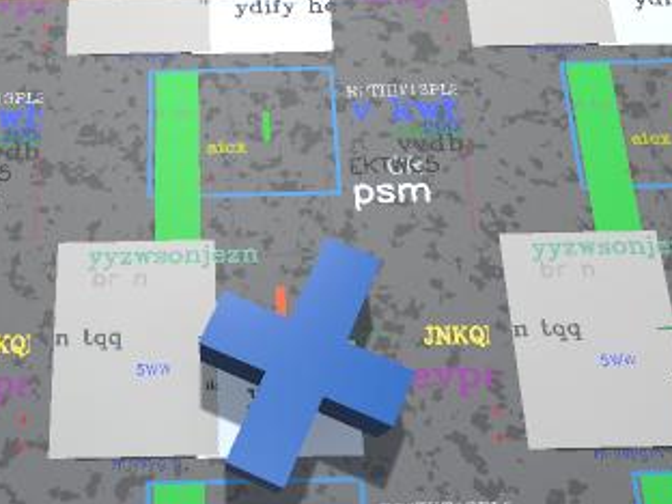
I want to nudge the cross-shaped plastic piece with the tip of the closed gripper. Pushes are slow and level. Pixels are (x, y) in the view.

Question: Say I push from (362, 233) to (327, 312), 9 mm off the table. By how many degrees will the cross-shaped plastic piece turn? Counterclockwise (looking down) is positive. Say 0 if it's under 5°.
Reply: 0
